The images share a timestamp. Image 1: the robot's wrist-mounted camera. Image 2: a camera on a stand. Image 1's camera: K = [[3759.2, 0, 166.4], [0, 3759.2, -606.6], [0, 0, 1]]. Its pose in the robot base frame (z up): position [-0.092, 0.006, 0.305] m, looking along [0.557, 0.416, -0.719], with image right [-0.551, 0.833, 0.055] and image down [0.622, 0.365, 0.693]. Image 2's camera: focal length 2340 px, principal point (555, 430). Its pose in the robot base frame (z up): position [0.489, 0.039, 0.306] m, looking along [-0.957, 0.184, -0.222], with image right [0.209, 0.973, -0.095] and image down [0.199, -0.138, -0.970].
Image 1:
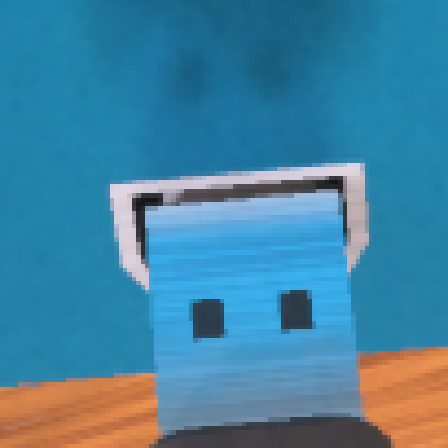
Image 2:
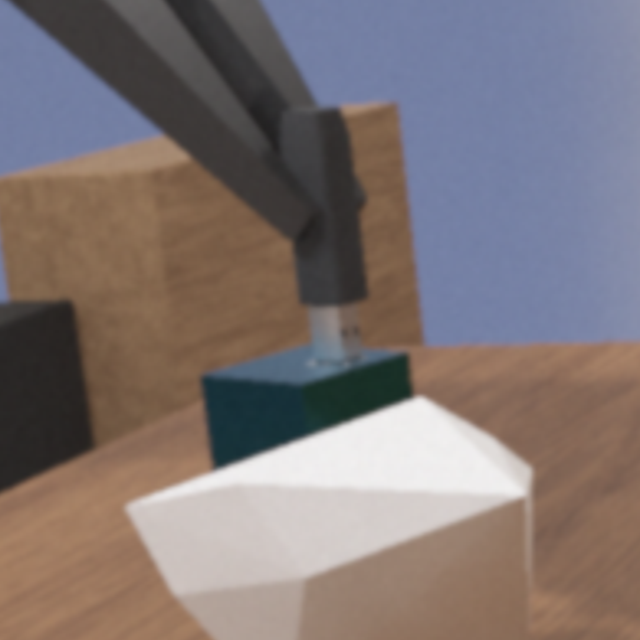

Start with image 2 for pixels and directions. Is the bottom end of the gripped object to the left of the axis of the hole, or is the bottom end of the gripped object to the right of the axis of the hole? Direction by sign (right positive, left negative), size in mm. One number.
0

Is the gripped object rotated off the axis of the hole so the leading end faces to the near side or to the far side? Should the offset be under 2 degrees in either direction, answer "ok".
ok

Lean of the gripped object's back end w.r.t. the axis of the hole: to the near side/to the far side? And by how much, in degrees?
0 degrees

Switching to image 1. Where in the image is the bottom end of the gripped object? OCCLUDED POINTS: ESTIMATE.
(246, 244)

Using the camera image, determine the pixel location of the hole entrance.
(243, 239)

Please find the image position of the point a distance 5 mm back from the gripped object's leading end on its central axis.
(256, 348)

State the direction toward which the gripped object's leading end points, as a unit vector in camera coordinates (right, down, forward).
[-0.06, -0.69, 0.72]

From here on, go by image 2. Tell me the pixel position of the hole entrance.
(340, 359)

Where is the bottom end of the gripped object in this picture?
(340, 358)

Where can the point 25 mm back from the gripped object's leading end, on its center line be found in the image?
(326, 239)

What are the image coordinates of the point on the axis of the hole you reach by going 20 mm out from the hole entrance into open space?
(328, 264)

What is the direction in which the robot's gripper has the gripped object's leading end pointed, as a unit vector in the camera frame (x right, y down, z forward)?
[0.09, 0.97, 0.22]

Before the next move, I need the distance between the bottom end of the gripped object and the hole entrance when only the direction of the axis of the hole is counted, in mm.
0 mm

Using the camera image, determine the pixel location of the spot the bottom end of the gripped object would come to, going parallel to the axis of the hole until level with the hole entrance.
(340, 359)

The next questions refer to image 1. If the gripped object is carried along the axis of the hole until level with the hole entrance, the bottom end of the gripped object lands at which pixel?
(246, 240)

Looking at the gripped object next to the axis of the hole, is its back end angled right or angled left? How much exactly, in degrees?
0 degrees
